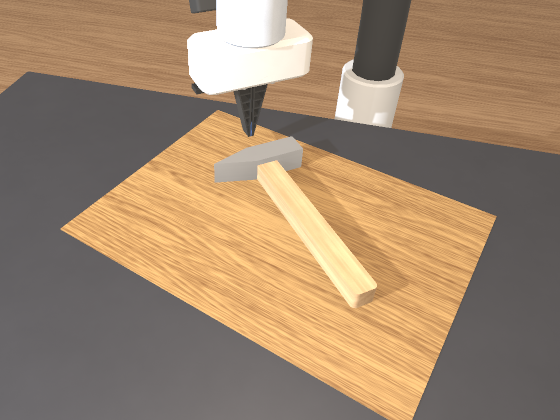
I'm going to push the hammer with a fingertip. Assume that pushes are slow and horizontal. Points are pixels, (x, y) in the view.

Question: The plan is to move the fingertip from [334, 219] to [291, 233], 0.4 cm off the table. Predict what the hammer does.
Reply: It slides, and turns clockwise by about 20° (seen from above).
